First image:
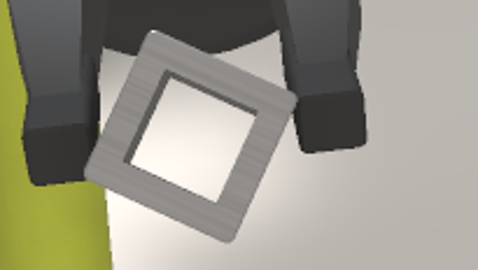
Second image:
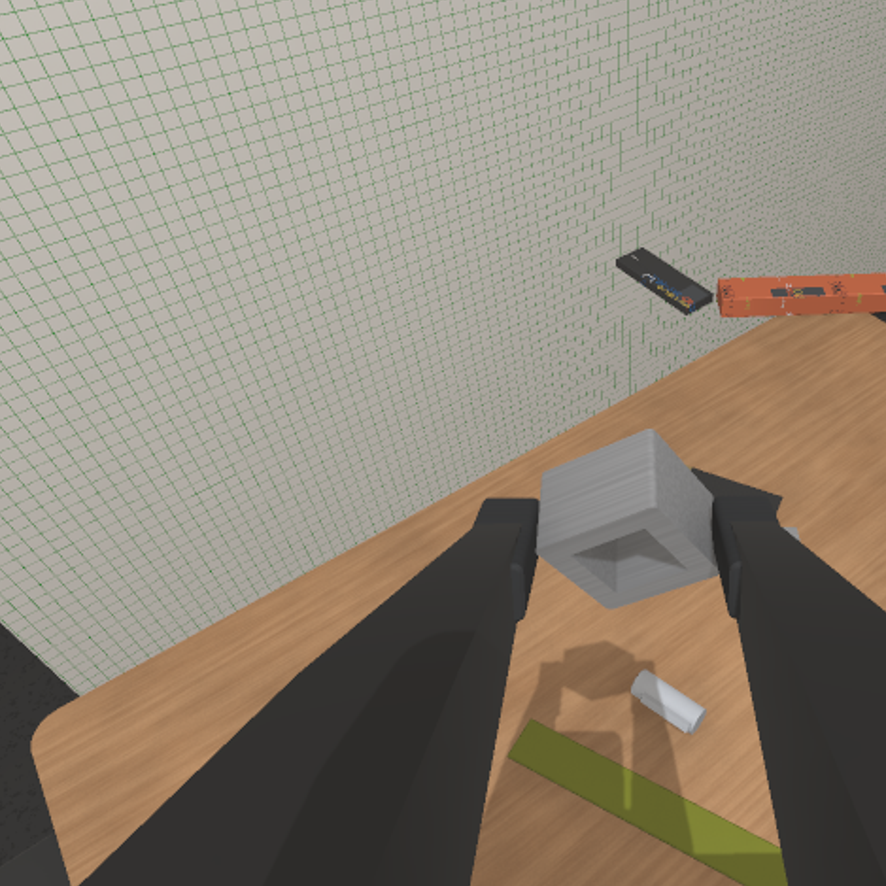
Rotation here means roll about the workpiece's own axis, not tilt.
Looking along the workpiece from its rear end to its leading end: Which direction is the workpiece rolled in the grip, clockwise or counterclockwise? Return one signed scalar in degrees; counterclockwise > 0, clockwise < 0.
32

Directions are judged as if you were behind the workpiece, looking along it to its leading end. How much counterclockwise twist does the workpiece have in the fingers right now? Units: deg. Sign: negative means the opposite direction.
32

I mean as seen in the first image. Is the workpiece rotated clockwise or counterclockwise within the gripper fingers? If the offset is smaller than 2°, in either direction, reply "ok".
clockwise
